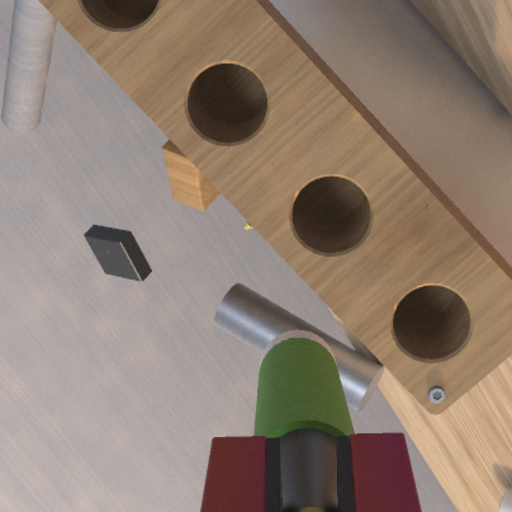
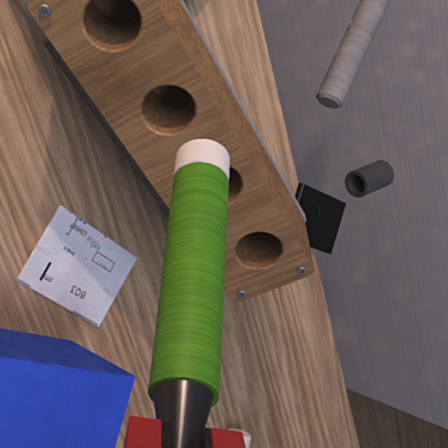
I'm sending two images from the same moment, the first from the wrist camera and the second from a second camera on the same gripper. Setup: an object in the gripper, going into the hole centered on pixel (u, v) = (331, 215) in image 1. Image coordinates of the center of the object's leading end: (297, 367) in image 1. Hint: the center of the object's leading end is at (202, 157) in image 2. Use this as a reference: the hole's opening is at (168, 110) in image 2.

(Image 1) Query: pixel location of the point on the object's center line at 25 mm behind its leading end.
(299, 390)

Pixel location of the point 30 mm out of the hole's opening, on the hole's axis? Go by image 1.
(335, 244)

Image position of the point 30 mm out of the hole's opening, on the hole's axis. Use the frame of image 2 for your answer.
(165, 148)

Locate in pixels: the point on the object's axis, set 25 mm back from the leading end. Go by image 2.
(198, 213)

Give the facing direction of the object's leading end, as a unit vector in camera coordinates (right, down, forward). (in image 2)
[0.10, -0.76, 0.64]

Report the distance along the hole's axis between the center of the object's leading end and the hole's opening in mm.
64 mm

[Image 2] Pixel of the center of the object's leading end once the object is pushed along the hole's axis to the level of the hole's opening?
(202, 72)

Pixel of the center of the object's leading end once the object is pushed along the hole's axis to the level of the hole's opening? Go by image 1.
(296, 281)

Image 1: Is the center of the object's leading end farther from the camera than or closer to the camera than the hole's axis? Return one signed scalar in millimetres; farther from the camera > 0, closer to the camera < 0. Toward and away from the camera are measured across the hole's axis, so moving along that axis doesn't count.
19

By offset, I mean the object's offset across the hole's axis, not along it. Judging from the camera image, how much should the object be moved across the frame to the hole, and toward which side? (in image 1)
11 mm toward the right

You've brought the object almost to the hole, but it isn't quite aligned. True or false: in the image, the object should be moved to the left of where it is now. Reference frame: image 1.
False

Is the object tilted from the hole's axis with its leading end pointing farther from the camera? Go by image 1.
Yes
